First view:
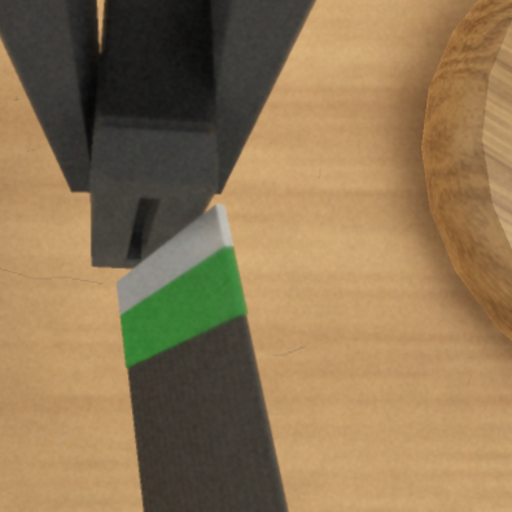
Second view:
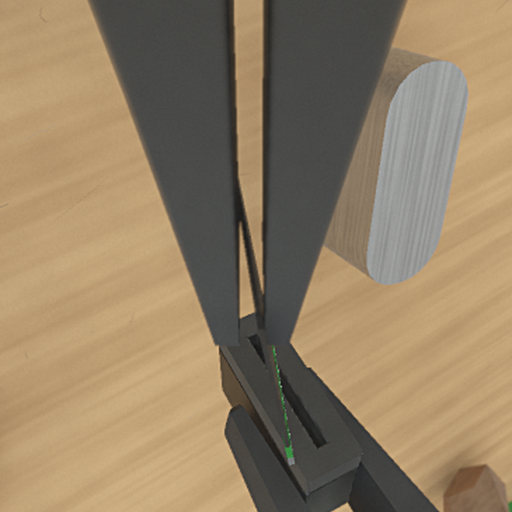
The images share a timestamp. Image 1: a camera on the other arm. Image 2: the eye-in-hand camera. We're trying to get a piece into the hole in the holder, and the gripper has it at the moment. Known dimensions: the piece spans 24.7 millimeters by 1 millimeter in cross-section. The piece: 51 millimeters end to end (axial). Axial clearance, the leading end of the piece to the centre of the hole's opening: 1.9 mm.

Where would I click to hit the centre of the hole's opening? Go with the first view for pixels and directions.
(140, 235)
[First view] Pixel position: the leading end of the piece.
(162, 248)
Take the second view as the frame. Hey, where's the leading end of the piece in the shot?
(279, 395)
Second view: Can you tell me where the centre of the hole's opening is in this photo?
(285, 386)
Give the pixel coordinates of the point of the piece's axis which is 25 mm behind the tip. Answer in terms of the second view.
(266, 333)
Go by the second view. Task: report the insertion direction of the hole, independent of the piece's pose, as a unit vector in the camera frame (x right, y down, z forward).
[-0.01, 0.63, 0.77]
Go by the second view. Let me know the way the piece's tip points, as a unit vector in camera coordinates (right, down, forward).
[0.09, 0.51, 0.85]
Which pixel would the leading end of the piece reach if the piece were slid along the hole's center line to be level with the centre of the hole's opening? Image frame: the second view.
(279, 400)
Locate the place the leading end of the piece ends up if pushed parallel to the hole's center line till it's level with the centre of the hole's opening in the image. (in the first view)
(162, 231)
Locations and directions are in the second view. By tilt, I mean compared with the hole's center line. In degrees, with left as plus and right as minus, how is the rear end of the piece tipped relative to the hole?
+6°
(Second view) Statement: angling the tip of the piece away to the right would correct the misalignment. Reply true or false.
false
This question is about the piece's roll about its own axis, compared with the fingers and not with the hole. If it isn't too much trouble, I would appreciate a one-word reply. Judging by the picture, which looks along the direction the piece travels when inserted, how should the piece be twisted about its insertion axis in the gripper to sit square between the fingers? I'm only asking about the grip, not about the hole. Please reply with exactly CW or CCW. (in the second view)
CW
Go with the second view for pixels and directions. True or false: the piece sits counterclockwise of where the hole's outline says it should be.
False.
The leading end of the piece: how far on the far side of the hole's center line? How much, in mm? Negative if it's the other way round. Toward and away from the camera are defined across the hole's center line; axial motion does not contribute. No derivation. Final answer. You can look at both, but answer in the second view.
-3.0
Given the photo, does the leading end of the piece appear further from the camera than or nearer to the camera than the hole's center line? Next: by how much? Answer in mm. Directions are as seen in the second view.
3.0 mm nearer
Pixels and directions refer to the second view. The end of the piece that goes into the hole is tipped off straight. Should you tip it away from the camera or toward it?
toward
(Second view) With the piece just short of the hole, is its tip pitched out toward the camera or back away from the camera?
Back away from the camera
